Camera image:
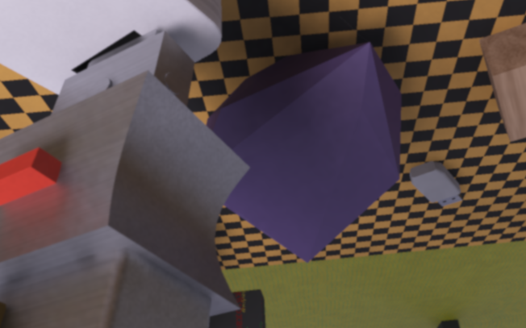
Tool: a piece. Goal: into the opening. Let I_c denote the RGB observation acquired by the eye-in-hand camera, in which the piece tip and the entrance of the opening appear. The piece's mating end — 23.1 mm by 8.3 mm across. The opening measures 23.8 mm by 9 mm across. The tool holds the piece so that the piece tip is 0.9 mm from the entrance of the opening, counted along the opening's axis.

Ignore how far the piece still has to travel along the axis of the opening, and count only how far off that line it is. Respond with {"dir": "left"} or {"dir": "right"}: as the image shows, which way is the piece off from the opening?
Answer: {"dir": "right"}

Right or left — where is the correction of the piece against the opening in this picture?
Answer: Left

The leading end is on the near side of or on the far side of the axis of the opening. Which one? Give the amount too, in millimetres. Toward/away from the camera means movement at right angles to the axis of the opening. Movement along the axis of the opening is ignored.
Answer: Near side, 4.2 mm

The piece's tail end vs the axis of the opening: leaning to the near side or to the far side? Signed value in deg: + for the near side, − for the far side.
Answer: 5

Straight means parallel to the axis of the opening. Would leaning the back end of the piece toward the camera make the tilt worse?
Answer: Yes

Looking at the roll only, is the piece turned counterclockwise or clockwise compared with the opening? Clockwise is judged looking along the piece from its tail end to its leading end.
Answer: Clockwise

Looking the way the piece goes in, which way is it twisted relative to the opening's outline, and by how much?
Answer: Clockwise, 5°

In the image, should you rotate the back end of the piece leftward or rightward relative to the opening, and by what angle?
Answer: Rightward, 7°

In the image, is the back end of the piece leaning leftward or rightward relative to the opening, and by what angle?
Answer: Leftward, 7°
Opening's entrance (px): [116, 60]
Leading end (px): [133, 54]
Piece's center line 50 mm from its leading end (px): [86, 218]
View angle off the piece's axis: 44°
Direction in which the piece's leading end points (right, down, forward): [0.00, -0.75, 0.66]
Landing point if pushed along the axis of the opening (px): [133, 52]
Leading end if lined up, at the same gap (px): [115, 62]
